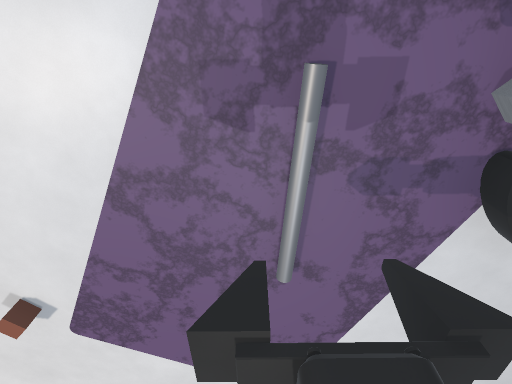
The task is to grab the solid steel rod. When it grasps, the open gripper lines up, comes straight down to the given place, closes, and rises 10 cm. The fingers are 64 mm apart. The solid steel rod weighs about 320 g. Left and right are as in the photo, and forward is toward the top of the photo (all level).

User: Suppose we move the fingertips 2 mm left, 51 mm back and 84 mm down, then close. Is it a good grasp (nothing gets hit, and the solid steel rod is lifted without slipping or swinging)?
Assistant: No
